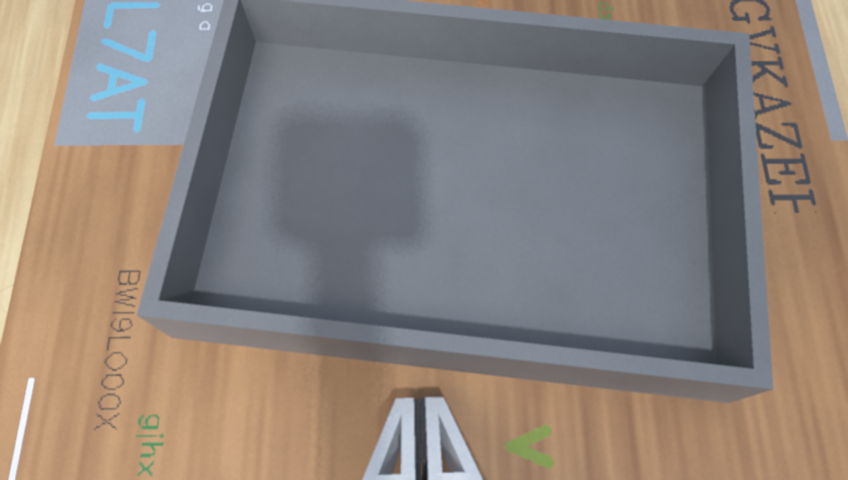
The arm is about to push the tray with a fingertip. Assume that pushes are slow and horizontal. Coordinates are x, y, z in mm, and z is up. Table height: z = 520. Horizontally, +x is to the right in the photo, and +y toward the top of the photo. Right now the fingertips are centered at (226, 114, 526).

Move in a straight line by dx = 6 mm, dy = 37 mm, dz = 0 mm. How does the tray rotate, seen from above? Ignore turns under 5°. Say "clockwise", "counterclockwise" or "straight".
straight
